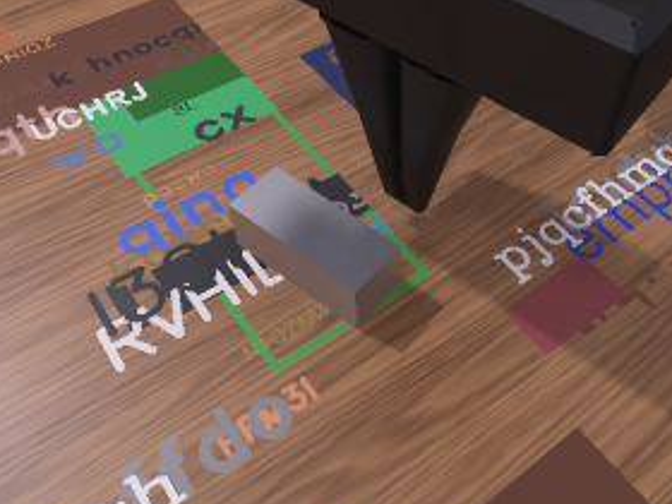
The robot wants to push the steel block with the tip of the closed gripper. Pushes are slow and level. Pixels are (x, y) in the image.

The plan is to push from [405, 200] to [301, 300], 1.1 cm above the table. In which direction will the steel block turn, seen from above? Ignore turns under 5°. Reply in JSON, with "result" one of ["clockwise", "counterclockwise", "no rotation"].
{"result": "clockwise"}
